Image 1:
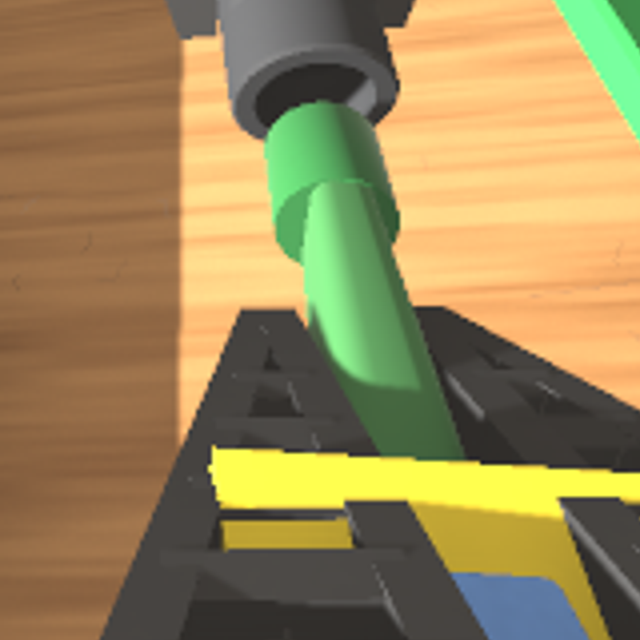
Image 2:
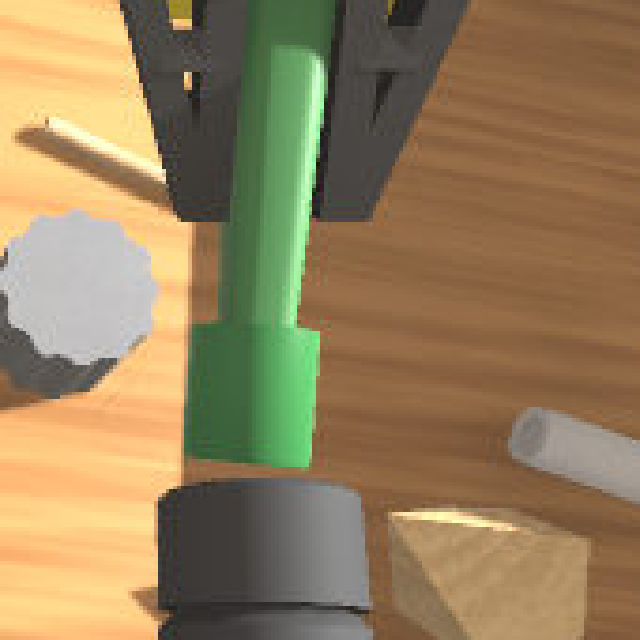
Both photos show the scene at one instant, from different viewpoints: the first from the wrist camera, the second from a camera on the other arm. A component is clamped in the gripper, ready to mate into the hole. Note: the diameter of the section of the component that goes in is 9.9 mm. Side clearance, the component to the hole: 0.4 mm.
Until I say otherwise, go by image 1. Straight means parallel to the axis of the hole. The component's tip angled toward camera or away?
away
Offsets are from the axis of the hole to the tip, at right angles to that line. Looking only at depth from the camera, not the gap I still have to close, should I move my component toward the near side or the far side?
Toward the near side.
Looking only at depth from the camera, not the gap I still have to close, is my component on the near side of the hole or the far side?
It's on the far side.
